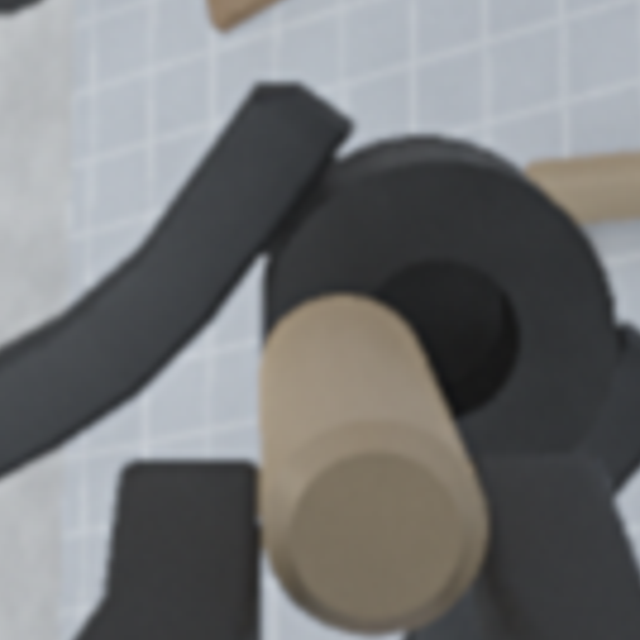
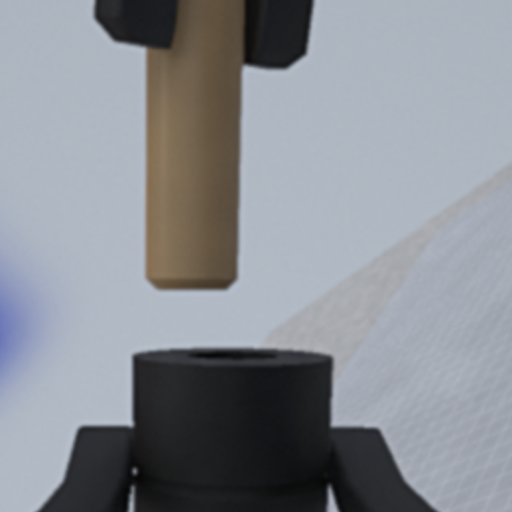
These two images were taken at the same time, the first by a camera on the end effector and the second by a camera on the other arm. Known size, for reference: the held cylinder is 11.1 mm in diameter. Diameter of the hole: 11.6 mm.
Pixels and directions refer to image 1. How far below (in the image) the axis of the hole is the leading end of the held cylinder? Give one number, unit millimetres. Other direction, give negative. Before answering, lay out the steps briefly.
Tip at x=340, y=375, hole at x=438, y=341
Gap along the axis ≈ 8.2 mm
Pushed straight in, it lands at x=336, y=354
Its miss has a component of 13.8 px toward the bottom of the picture
Scale that way ≈ 14.02 px/mm
Offset = 13.8 / 14.02 = 1.0 mm
Answer: 1.0
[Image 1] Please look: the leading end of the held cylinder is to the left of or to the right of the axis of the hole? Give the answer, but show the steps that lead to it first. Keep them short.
Tip at x=340, y=375, hole at x=438, y=341
Gap along the axis ≈ 8.2 mm
Pushed straight in, it lands at x=336, y=354
Its miss has a component of 101.4 px to the left
Scale that way ≈ 14.2 px/mm
Offset = 101.4 / 14.2 = 7.1 mm
Answer: left
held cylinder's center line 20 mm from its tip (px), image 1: x=353, y=436
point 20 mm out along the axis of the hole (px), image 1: x=461, y=395
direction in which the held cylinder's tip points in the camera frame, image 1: [0.01, -0.25, 0.97]
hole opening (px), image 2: x=232, y=355
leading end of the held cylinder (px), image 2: x=191, y=290
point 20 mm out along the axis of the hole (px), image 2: x=234, y=191
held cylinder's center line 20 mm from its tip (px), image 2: x=193, y=113
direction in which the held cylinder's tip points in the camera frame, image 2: [-0.01, 0.98, 0.19]
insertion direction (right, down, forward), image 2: [-0.01, 0.98, 0.20]
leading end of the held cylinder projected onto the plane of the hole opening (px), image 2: x=191, y=359
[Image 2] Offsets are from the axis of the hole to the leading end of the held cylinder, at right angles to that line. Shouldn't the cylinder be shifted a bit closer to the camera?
No
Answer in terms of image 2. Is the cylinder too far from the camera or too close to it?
Too close to the camera, by 5.1 mm.
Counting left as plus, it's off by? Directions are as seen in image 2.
5.1 mm
